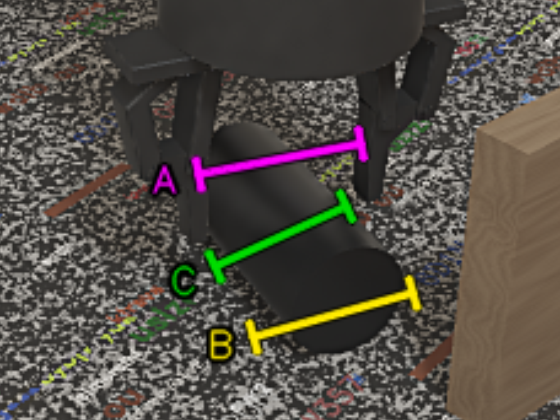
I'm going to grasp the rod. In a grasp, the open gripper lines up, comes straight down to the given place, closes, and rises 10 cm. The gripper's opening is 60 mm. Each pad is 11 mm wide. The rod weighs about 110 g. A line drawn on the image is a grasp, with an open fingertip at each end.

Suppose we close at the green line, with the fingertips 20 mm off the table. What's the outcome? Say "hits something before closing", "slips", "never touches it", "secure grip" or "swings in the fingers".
secure grip
